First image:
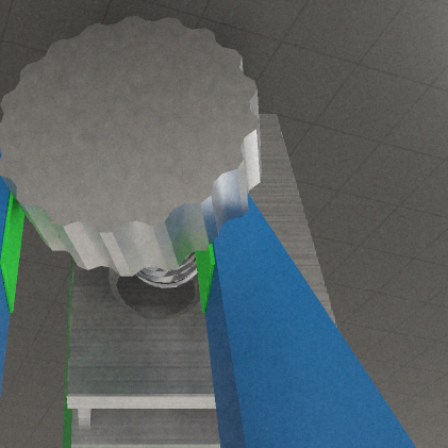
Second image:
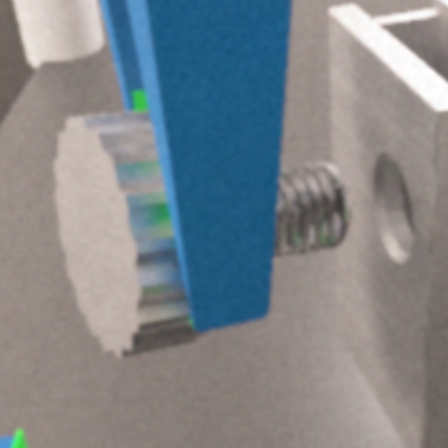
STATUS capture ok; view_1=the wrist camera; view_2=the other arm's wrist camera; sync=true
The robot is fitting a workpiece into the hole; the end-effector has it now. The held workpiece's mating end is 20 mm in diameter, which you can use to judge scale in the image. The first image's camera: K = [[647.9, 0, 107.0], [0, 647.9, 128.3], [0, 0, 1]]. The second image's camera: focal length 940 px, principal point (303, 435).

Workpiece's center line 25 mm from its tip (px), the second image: (232, 220)
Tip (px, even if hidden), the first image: (167, 251)
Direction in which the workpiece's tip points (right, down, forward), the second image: [0.86, -0.24, 0.45]
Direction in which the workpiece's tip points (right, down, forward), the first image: [0.22, 0.59, 0.78]
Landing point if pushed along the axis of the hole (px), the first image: (163, 285)
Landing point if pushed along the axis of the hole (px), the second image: (389, 193)
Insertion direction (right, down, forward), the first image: [0.00, 0.73, 0.68]
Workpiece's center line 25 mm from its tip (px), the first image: (150, 200)
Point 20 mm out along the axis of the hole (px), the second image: (310, 224)
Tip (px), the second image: (329, 205)
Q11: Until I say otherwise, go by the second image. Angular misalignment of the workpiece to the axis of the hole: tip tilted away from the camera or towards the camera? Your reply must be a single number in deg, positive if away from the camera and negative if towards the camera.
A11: 16
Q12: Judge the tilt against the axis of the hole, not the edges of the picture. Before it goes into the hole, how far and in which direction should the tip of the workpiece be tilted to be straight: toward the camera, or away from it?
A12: 16° toward the camera
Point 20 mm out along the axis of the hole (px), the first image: (161, 229)
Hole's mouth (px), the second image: (392, 208)
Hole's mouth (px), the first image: (156, 276)
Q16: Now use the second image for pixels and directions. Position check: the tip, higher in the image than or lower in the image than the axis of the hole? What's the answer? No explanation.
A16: Higher
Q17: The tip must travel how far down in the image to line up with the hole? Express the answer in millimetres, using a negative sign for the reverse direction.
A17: 3.3
